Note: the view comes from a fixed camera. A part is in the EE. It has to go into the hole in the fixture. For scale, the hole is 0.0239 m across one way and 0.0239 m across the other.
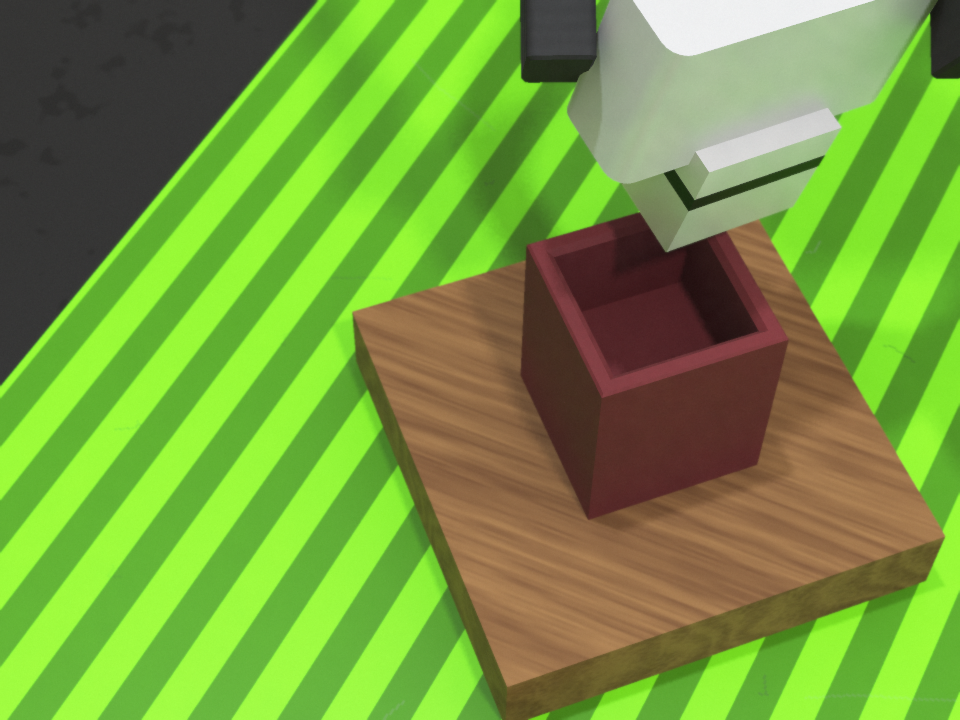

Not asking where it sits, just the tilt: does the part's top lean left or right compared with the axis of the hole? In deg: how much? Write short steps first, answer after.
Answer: Tip at (688, 173)
30 mm back along its center line: (754, 46)
If it were straight, that would be at (710, 33)
The difference has a component of 45.6 px right
At about 7.19 px/mm, that's 45.6 / 7.19 = 6.3 mm
Its top leans asin(6.3 / 30) = 12° that way, so its tip points left
Final answer: right, 12°

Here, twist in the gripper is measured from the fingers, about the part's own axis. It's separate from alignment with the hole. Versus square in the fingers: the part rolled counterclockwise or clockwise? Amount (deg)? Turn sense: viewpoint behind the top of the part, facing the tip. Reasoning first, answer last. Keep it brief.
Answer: Across its tip, its midline runs from (651, 118) to (726, 230)
Square in the fingers, that would run from (682, 115) to (694, 233)
So it's rolled about 27° counterclockwise
Final answer: counterclockwise, 27°

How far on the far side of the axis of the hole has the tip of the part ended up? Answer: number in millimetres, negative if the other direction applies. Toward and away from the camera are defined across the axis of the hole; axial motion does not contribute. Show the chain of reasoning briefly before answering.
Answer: Tip at (688, 173), hole at (655, 289)
Gap along the axis ≈ 10.2 mm
Pushed straight in, it lands at (681, 215)
Its miss has a component of 77.0 px away from the camera
Scale that way ≈ 5.04 px/mm
Offset = 77.0 / 5.04 = 15.3 mm
Final answer: 15.3

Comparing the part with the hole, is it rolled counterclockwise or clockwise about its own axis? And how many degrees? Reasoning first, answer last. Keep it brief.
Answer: Across its tip, its midline runs from (651, 118) to (726, 230)
Matched to the hole, that would run from (660, 116) to (717, 233)
So it's rolled about 9° counterclockwise
Final answer: counterclockwise, 9°

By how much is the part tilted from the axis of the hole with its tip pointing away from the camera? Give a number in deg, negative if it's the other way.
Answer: 1
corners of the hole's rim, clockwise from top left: (554, 253), (694, 212), (759, 327), (614, 372)
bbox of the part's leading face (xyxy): [591, 99, 785, 252]
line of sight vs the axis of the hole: 37°
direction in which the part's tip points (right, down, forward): [-0.21, 0.50, 0.84]
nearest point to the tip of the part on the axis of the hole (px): (661, 248)
